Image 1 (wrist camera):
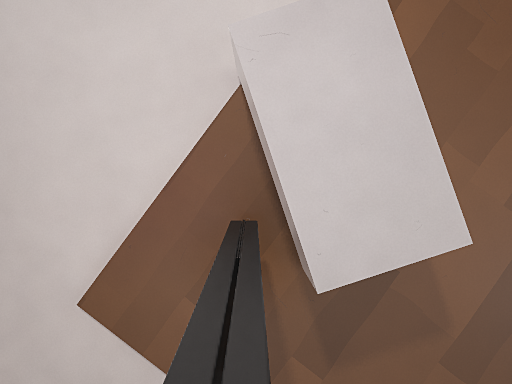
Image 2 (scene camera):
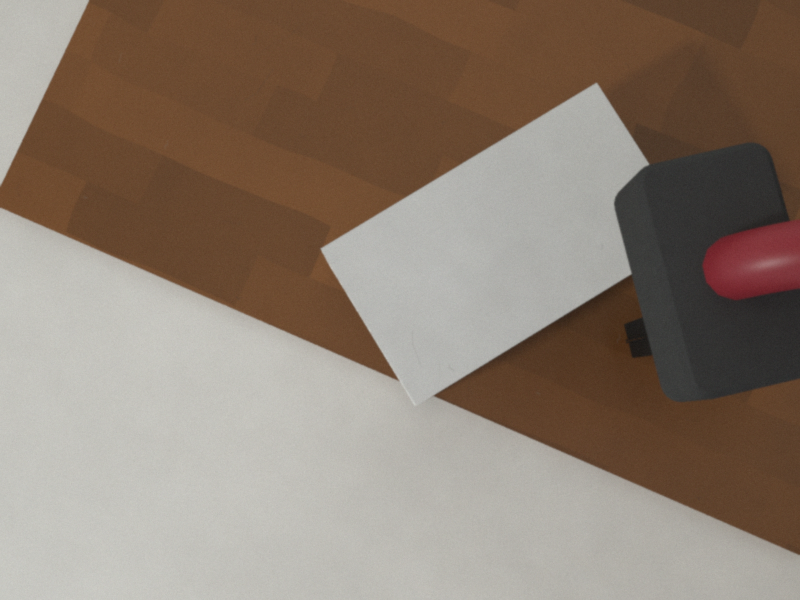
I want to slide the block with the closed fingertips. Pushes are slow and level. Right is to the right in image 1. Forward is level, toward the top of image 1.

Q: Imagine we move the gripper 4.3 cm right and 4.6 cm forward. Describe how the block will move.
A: It slides along with almost no turn.
